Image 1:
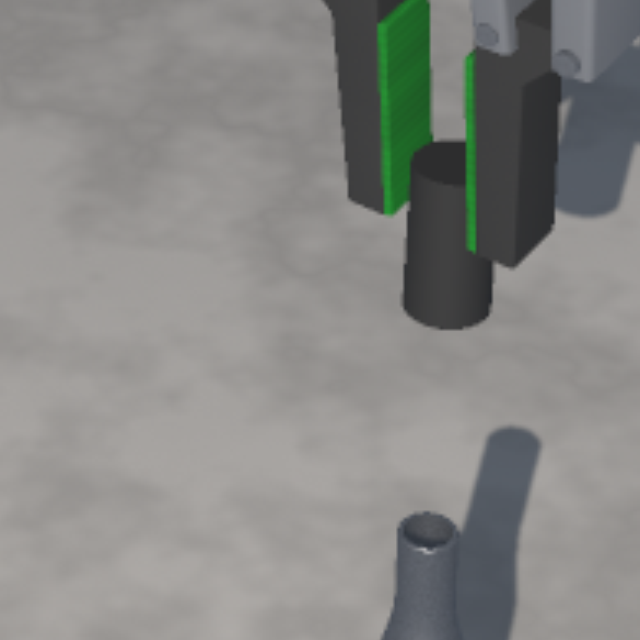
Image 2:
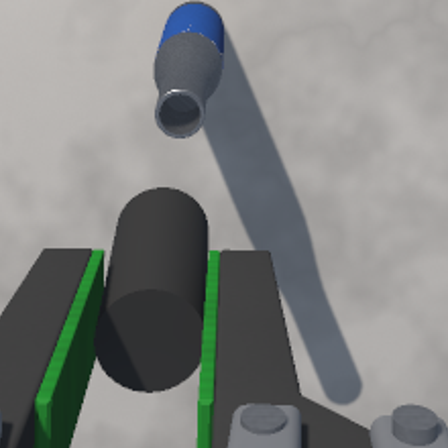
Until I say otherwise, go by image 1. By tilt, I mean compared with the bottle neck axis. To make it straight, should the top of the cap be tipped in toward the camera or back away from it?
It should be tipped 4 degrees in toward the camera.
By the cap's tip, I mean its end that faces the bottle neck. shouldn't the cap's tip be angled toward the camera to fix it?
no
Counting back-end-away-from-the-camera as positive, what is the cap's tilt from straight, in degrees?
4 degrees
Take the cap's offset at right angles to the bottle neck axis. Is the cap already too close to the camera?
No
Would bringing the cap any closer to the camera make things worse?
No
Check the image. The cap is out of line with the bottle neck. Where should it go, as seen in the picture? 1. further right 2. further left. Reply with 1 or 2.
2
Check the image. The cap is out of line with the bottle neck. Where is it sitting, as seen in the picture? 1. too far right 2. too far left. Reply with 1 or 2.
1
